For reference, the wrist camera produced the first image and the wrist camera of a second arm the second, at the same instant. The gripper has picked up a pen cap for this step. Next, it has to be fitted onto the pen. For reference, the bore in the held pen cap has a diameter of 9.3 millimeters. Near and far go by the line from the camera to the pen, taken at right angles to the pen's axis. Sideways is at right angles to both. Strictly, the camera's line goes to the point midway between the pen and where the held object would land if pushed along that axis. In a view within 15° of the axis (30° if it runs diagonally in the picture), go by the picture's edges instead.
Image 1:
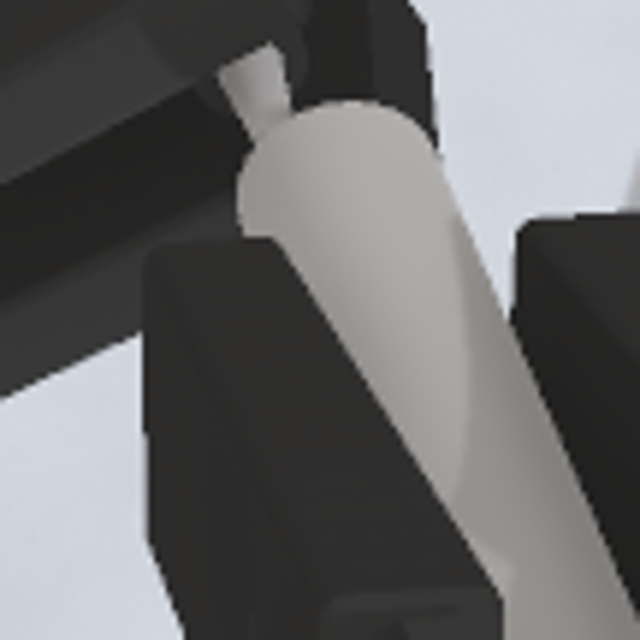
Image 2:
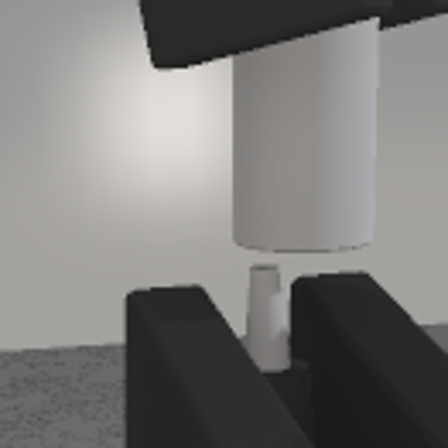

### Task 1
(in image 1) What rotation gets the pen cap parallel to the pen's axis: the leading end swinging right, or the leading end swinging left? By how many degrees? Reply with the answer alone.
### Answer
left, 1 degree
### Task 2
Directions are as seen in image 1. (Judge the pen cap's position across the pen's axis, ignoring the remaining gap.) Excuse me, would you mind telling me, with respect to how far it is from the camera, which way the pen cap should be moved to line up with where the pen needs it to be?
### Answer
Nearer the camera
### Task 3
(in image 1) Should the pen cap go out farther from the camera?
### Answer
No
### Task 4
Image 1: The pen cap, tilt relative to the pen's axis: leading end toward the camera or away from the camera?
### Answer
toward
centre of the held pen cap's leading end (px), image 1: [336, 184]
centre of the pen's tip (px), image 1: [276, 140]
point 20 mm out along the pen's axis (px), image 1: [346, 328]
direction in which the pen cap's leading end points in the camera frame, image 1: [-0.03, -0.58, 0.82]
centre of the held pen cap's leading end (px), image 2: [301, 241]
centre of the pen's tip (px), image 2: [264, 267]
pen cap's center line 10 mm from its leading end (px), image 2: [303, 131]
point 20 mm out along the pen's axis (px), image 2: [258, 41]
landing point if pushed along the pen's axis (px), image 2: [301, 261]
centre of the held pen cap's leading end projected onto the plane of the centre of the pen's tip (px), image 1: [330, 168]
